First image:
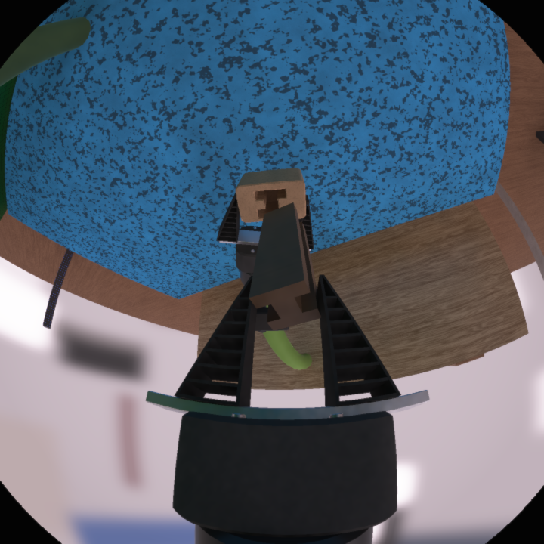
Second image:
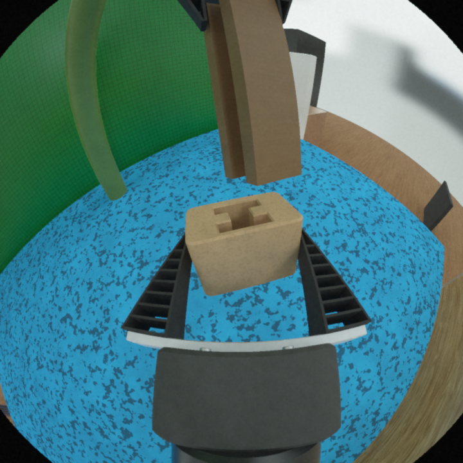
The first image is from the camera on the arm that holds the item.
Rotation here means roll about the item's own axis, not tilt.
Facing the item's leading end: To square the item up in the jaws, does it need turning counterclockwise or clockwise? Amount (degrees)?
21.8 degrees counterclockwise
